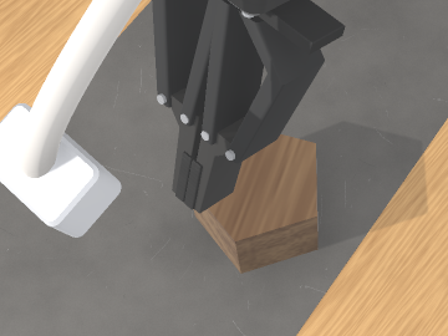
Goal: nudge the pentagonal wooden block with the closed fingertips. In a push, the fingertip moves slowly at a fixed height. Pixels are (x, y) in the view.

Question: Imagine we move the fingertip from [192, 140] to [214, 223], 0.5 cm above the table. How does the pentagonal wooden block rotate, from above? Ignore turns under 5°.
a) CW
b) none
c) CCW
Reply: c
